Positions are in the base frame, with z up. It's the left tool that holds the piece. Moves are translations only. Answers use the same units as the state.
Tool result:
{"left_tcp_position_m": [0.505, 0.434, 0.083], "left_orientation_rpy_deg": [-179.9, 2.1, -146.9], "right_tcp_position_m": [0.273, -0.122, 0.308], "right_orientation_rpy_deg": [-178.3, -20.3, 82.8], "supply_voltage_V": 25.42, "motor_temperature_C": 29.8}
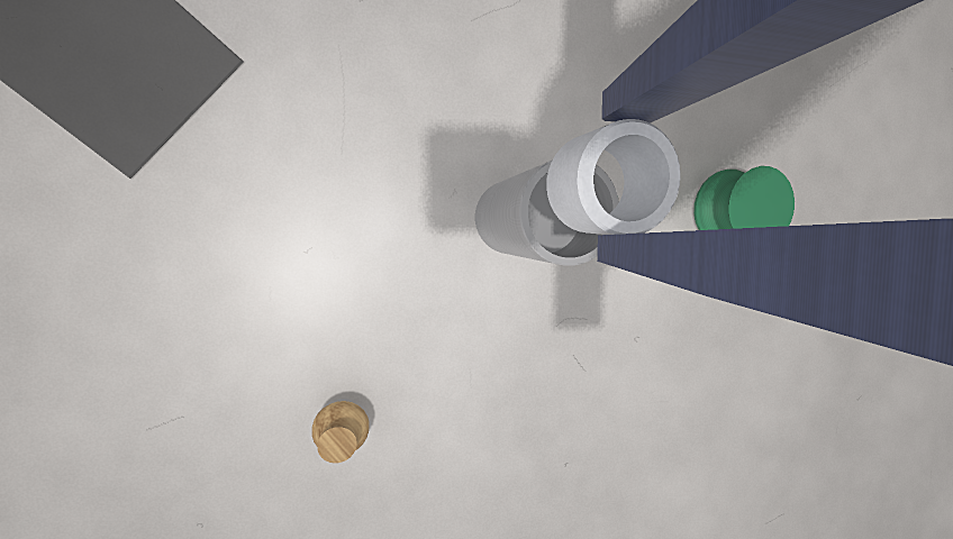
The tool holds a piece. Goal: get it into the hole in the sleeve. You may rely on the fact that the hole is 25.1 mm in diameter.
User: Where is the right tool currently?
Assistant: [0.273, -0.122, 0.308]

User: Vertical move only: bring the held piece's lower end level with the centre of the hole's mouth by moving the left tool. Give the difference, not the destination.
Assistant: [0.000, 0.000, -0.015]
